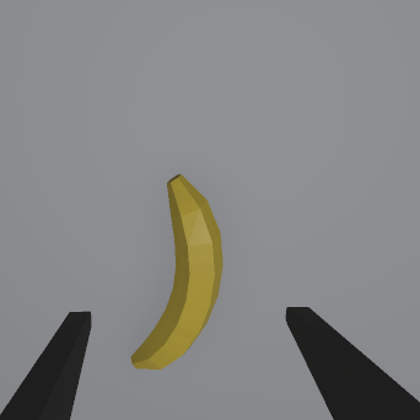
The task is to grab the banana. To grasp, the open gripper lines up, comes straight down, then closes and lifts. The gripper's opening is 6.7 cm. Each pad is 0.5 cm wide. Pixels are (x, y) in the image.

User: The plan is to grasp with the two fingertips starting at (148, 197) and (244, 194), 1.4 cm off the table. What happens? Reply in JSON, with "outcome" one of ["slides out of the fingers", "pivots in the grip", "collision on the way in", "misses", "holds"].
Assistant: {"outcome": "slides out of the fingers"}
